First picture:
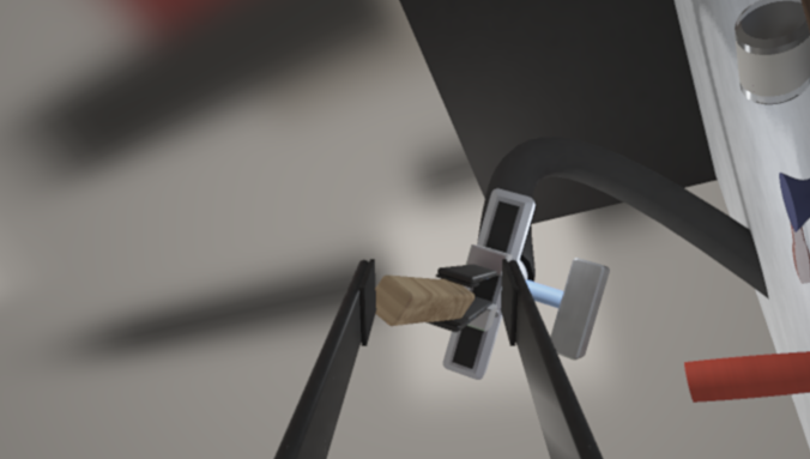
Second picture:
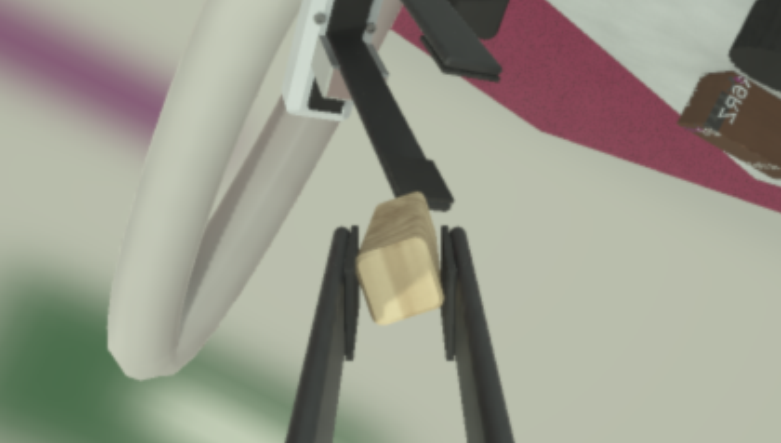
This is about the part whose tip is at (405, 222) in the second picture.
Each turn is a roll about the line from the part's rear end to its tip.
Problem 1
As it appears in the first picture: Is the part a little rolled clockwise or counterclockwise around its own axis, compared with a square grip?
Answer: Clockwise
